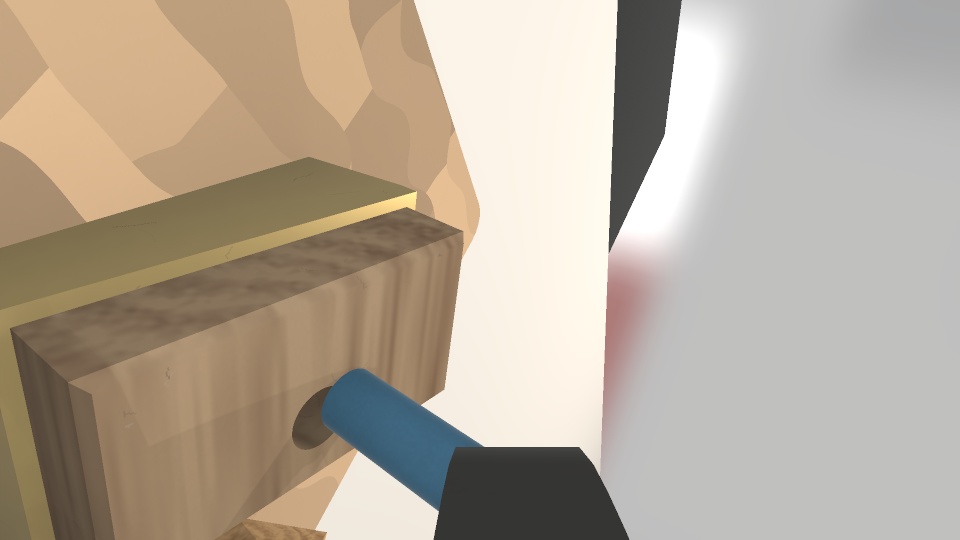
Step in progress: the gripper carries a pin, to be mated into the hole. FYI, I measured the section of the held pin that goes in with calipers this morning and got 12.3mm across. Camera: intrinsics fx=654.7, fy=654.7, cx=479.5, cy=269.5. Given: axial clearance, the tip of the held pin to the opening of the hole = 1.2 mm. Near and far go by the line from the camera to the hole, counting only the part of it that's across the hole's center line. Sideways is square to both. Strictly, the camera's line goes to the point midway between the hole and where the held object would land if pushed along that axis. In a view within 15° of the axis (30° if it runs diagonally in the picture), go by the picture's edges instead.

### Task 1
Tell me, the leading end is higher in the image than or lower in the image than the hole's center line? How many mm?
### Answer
Higher, 5.4 mm

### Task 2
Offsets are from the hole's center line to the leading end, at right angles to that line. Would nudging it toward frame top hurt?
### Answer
Yes

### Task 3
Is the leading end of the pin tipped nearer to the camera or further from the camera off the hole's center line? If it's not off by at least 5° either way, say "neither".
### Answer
neither

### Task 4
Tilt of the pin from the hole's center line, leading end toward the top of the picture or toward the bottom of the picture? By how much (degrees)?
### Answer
Up, 1°

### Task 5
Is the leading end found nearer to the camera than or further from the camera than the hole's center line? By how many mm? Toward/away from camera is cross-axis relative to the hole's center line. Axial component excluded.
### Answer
Further, 1.9 mm

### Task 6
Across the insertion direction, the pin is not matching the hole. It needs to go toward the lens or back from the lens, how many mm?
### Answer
Toward the lens, 1.9 mm.
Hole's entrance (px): [320, 417]
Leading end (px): [348, 398]
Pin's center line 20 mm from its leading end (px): [428, 455]
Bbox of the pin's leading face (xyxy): [321, 368, 373, 428]
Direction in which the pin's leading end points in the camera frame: [-0.78, -0.37, 0.51]
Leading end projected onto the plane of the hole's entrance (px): [343, 395]
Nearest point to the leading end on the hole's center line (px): [324, 420]
